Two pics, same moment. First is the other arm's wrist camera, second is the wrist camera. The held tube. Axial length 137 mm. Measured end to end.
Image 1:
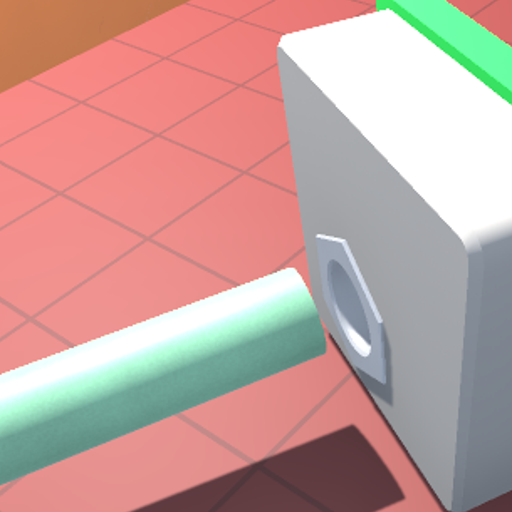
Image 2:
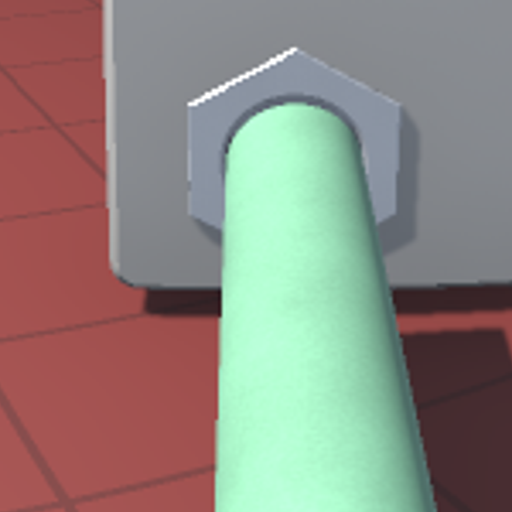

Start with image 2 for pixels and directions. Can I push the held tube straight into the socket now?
No. Move the held tube 4 mm away from the camera. Then slide it straight in.
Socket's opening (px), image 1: (348, 309)
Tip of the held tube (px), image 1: (307, 311)
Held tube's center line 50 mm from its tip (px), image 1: (125, 382)
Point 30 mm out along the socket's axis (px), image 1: (245, 346)
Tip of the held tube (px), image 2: (294, 165)
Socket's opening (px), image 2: (294, 162)
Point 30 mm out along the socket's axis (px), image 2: (300, 229)
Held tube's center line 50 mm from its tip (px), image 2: (306, 304)
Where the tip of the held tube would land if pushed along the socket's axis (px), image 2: (292, 142)
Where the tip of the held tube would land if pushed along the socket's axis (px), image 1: (346, 297)
